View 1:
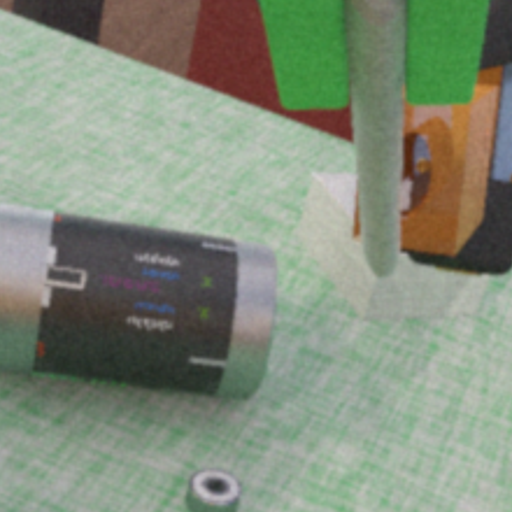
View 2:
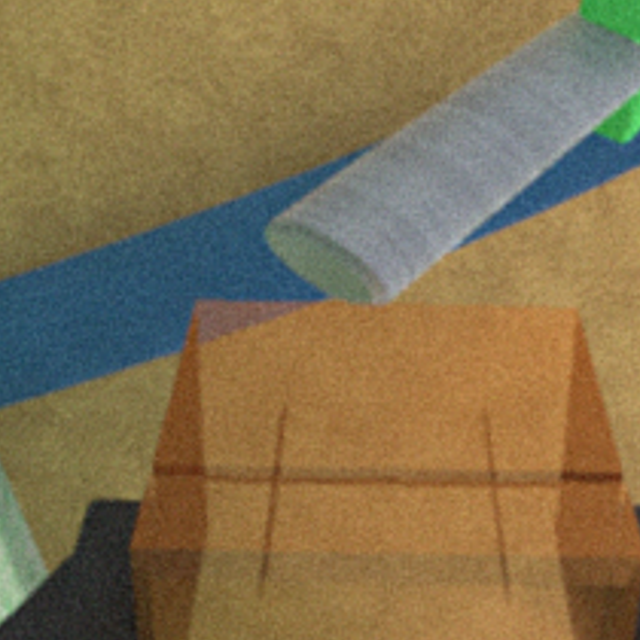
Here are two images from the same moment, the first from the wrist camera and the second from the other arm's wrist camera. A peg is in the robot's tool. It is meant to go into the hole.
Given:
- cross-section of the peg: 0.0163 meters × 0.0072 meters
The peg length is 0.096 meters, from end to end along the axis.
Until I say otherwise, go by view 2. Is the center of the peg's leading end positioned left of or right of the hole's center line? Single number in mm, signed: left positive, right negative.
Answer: +6.9
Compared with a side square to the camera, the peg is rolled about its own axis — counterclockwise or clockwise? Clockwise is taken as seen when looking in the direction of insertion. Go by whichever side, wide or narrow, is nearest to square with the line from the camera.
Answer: clockwise
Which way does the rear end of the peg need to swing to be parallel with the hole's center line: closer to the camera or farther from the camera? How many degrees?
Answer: farther, 12 deg
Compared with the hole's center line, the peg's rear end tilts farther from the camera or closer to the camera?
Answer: closer
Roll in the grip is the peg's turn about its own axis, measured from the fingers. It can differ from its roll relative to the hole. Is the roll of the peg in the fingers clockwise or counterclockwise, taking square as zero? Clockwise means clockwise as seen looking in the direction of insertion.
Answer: counterclockwise
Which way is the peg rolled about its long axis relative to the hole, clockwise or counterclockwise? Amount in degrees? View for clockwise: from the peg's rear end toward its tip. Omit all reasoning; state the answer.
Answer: counterclockwise, 14 deg
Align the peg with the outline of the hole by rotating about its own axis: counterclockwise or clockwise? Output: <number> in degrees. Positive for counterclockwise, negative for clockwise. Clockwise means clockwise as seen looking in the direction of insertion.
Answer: -14
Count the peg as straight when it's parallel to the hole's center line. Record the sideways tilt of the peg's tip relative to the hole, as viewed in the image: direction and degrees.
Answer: Left, 33°
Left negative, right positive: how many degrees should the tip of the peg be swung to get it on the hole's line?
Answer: 33°
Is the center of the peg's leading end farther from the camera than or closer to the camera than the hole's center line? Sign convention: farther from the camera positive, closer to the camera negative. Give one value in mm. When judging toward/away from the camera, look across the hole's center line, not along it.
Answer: -1.4
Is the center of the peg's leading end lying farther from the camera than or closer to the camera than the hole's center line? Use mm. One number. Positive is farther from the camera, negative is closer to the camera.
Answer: -1.4
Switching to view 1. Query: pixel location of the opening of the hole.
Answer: (409, 175)
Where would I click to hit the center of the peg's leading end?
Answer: (380, 239)
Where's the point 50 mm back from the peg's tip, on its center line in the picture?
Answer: (377, 129)
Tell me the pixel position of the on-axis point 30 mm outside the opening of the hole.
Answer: (374, 203)
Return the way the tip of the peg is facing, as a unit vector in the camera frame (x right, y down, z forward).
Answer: [0.01, 0.23, 0.97]
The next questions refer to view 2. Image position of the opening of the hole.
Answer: (384, 422)
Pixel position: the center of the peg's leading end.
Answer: (319, 268)
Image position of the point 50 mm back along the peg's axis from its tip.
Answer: (543, 96)
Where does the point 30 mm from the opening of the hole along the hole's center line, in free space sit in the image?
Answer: (384, 281)
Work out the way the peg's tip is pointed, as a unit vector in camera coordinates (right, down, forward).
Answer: [-0.56, 0.55, -0.61]
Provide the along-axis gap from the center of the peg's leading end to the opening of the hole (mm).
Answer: 29.4 mm
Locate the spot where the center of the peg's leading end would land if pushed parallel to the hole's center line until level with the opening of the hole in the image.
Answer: (306, 404)
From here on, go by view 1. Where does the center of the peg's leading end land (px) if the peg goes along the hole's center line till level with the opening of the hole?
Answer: (414, 207)
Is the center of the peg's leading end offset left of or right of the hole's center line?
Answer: right
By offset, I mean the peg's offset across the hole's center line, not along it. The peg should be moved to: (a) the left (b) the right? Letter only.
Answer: a
